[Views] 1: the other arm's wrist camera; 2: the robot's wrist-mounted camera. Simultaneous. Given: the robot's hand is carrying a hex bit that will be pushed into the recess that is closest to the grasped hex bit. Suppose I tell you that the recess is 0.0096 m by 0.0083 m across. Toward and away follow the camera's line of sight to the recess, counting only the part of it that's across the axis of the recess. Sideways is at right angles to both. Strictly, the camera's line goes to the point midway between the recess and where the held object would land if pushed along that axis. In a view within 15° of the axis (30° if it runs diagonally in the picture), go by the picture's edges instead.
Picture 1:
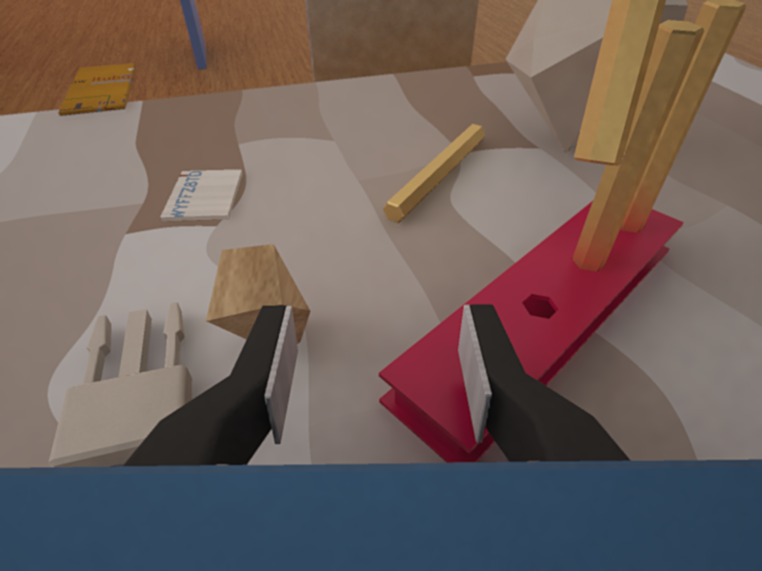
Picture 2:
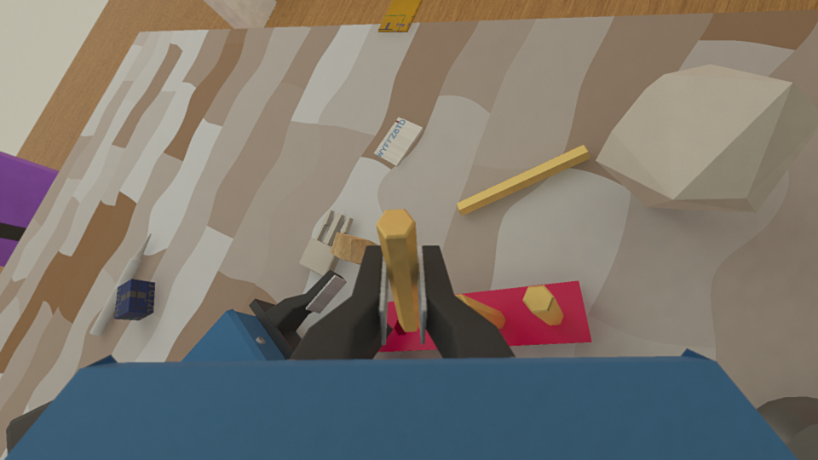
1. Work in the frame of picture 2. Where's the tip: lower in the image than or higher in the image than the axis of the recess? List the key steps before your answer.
Tip at (410, 322), recess at (445, 323)
Gap along the axis ≈ 43.1 mm
Pushed straight in, it lands at (446, 327)
Its miss has a component of 3.7 px toward the bottom of the picture
Scale that way ≈ 2.0 px/mm
Offset = 3.7 / 2.0 = 1.8 mm
Answer: lower

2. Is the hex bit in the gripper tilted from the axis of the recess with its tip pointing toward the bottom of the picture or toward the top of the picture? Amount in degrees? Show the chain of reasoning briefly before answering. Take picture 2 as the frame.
Tip at (410, 322)
50 mm back along its center line: (402, 268)
If it were straight, that would be at (335, 311)
The difference has a component of 52.1 px toward the top of the picture
At about 3.56 px/mm, that's 52.1 / 3.56 = 14.6 mm
Its tail end leans asin(14.6 / 50) = 17° that way, so its tip points toward the bottom of the picture
Answer: 17 deg down

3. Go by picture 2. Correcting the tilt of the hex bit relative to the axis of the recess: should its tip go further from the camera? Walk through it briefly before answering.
Tip at (410, 322)
50 mm back along its center line: (402, 268)
If it were straight, that would be at (335, 311)
The difference has a component of 48.4 px nearer to the camera
At about 2.95 px/mm, that's 48.4 / 2.95 = 16.4 mm
Its tail end leans asin(16.4 / 50) = 19° that way, so its tip points further from the camera
Answer: no

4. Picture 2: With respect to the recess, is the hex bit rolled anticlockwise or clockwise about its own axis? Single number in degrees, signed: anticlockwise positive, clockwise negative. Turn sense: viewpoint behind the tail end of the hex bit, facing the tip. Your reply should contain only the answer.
3

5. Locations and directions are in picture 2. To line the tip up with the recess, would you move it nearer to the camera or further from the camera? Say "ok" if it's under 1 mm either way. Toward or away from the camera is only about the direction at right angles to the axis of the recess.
ok
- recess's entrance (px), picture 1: (540, 306)
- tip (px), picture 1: (596, 163)
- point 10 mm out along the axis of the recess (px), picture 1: (549, 278)
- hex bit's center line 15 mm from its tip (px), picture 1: (617, 82)
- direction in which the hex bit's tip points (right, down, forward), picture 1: [-0.13, 0.94, 0.31]
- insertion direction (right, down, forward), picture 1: [0.00, 0.72, 0.69]
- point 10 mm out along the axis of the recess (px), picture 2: (439, 322)
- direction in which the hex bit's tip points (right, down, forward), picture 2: [0.05, 0.54, 0.84]
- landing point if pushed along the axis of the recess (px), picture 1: (546, 309)
